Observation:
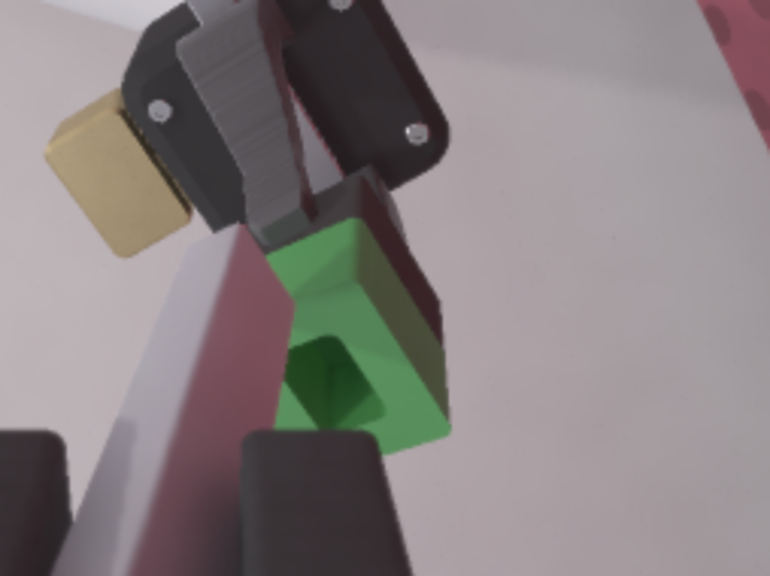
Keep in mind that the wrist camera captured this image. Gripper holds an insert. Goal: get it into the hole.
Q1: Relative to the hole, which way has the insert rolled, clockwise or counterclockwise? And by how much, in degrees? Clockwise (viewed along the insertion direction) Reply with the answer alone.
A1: Clockwise, 1°
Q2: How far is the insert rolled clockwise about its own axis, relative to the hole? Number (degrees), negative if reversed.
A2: +1
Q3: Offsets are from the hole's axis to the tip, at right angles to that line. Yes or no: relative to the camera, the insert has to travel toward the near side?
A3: No
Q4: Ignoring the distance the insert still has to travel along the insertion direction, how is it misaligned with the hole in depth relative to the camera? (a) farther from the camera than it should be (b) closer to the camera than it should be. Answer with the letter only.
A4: b
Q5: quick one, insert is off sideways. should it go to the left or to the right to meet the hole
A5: to the right
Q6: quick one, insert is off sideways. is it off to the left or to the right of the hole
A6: to the left
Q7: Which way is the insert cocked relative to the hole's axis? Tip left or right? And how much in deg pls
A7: 0°
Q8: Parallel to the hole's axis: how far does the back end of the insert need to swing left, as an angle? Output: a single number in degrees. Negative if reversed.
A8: 0
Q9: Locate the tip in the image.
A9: [241, 277]
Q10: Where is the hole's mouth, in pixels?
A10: [329, 386]
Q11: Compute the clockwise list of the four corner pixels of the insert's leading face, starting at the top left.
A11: [183, 247], [241, 221], [298, 307], [241, 330]
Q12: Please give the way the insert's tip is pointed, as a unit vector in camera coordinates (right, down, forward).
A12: [0.18, -0.47, 0.86]
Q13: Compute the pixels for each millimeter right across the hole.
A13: 9.1
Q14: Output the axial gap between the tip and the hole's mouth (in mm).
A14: 3 mm
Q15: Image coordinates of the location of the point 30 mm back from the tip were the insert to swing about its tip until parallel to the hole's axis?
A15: [172, 516]
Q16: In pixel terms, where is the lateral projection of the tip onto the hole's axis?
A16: [328, 401]
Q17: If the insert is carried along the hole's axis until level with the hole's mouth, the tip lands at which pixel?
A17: [245, 264]
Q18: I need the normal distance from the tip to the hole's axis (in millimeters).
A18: 18 mm
